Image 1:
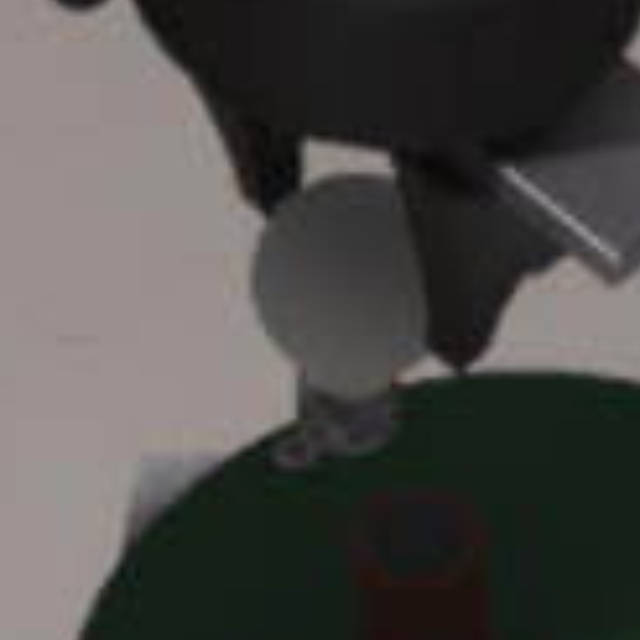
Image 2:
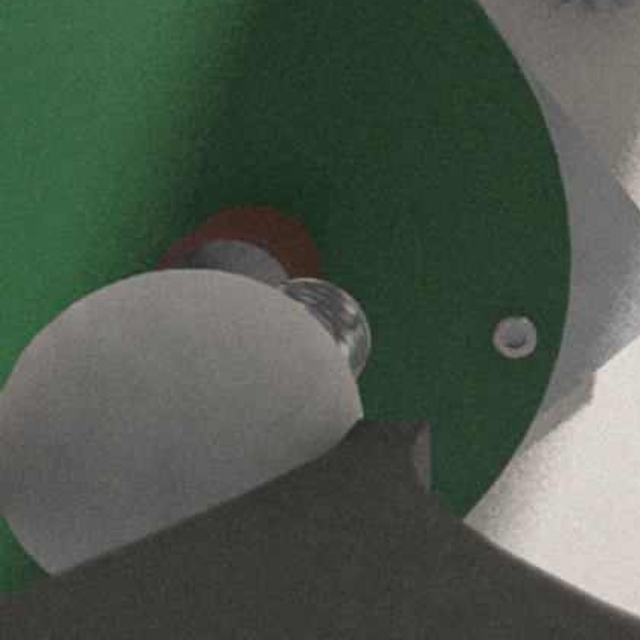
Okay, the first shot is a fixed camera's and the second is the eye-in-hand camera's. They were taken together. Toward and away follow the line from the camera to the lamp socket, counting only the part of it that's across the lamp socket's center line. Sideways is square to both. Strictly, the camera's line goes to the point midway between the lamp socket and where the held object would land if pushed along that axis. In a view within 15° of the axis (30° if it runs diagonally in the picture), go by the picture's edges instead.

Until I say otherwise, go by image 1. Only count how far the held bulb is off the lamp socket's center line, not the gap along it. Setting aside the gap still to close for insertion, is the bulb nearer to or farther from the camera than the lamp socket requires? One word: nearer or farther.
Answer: farther
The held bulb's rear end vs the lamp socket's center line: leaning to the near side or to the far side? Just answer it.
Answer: near side
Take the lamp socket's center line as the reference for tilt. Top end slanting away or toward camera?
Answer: toward
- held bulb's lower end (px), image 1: [346, 415]
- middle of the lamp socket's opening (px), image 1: [415, 536]
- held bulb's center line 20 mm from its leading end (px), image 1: [353, 327]
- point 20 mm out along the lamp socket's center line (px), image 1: [402, 435]
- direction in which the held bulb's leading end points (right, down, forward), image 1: [-0.16, 0.61, 0.78]
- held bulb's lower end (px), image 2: [311, 335]
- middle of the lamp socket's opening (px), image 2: [228, 300]
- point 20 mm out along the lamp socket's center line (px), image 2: [191, 346]
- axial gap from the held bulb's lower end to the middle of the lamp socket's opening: 15.6 mm
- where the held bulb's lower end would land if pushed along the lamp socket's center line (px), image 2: [325, 301]
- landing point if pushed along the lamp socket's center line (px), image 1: [357, 494]
